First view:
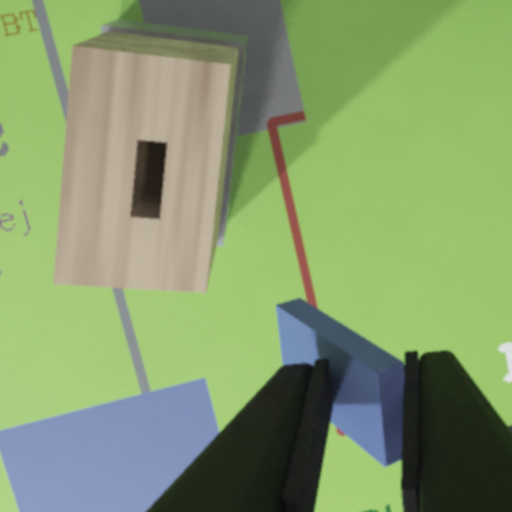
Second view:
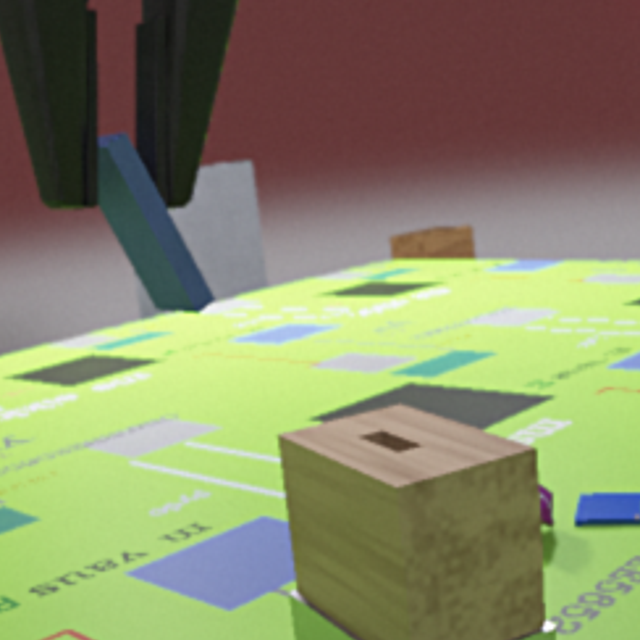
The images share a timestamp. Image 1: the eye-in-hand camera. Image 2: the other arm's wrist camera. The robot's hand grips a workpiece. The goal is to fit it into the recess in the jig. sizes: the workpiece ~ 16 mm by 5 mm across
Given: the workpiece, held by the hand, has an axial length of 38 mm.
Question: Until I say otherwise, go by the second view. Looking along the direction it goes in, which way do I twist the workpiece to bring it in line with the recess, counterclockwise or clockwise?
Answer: Twist it 12° clockwise.
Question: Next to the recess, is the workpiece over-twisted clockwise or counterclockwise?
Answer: counterclockwise
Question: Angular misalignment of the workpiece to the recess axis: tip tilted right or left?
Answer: right
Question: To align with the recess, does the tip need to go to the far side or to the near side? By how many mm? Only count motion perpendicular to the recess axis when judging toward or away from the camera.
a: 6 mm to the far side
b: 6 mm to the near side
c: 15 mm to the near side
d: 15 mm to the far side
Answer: b
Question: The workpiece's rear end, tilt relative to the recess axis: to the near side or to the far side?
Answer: near side
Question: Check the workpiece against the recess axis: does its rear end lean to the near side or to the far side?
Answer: near side
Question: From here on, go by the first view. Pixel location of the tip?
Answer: (291, 340)
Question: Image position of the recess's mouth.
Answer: (148, 179)
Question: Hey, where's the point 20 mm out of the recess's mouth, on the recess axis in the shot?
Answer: (133, 205)
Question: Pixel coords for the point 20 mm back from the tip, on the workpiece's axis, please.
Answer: (340, 375)
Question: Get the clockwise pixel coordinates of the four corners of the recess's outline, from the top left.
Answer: (137, 139), (167, 142), (159, 219), (130, 217)
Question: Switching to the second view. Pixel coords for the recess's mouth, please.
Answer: (389, 441)
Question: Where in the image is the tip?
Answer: (185, 305)
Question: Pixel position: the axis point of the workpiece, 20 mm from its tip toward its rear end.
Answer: (140, 222)
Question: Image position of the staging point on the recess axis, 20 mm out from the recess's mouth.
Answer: (379, 344)
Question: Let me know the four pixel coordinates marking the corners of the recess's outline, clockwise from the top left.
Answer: (356, 436), (381, 430), (424, 445), (398, 452)
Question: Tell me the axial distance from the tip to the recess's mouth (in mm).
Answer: 32
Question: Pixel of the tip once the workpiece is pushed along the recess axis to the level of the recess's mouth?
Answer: (207, 456)
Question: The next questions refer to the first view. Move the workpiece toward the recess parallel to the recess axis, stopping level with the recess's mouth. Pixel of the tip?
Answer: (289, 281)
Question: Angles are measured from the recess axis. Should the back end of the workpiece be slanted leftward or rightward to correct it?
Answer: It should be slanted leftward.
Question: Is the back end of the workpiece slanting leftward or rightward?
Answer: It slants rightward.
